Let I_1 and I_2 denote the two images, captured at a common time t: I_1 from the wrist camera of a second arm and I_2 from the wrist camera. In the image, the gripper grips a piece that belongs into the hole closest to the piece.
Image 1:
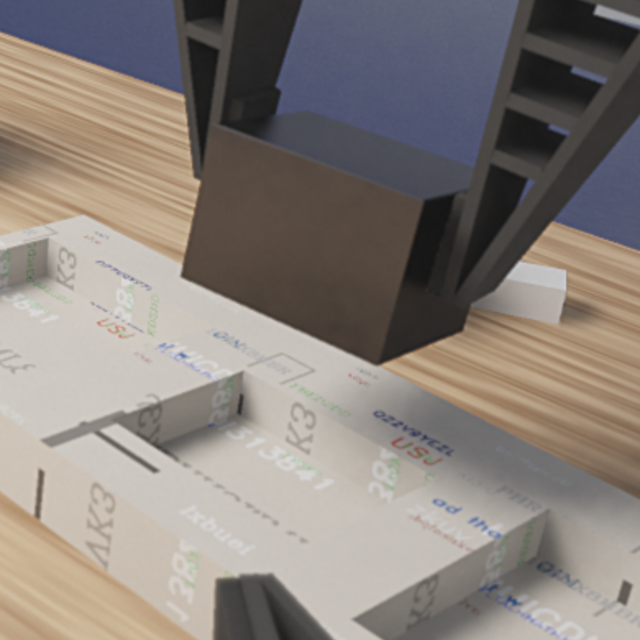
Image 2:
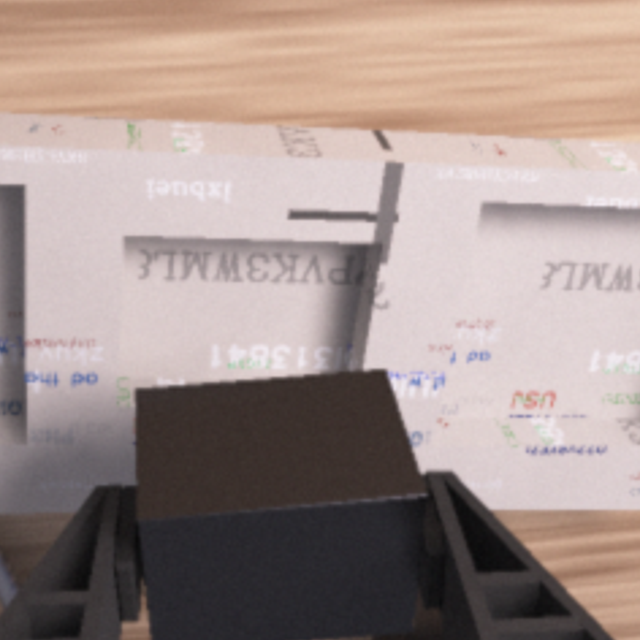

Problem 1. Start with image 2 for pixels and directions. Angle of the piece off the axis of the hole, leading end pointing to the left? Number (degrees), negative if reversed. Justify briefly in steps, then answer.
Leading end at [262, 446]
20 mm back along its center line: [279, 552]
If it were straight, that would be at [282, 541]
The difference has a component of 4.9 px to the left
At about 7.77 px/mm, that's 4.9 / 7.77 = 0.6 mm
Its back end leans asin(0.6 / 20) = 2° that way, so its leading end points to the right
So: -2

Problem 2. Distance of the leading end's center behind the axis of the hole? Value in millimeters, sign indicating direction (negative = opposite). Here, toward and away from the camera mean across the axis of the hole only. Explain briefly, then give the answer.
Image 2: leading end at [262, 446], hole at [247, 327]
Image 1: leading end at [320, 305], hole at [270, 448]
Let g be the gap along the axis, d the offset away from image 2's camera, and s the offset to the right in image 2
s ≈ -1.4 mm
In image 2 it looks 17.3 mm out along the axis: 0.52 g + 0.85 d + 0.01 s = 17.3
In image 1 it looks 22.7 mm out along the axis: 0.87 g + 0.47 d + 0.18 s = 22.7
Solving: g = 23.0 mm, d = 6.3 mm
So: 6.3

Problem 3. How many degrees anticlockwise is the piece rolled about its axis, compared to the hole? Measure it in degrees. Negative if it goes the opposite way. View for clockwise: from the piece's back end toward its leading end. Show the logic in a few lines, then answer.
Across its leading end, its midline runs from [141, 456] to [381, 436]
Matched to the hole, that would run from [141, 445] to [380, 447]
So it's rolled about 7° anticlockwise
So: 7

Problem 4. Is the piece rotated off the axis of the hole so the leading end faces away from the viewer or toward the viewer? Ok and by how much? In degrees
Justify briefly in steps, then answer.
Leading end at [262, 446]
20 mm back along its center line: [279, 552]
If it were straight, that would be at [282, 541]
The difference has a component of 11.6 px away from the viewer
At about 5.88 px/mm, that's 11.6 / 5.88 = 2.0 mm
Its back end leans asin(2.0 / 20) = 6° that way, so its leading end points toward the viewer
So: Toward, 6°
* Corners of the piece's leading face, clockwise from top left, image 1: [179, 278], [273, 253], [462, 332], [377, 367]
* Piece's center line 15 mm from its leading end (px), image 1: [344, 212]
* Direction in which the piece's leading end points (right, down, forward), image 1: [-0.16, 0.91, 0.37]
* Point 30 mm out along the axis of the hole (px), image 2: [271, 439]
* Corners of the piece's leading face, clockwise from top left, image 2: [134, 387], [386, 367], [377, 499], [148, 520]
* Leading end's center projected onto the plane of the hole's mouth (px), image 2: [245, 360]
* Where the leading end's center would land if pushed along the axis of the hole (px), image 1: [296, 436]
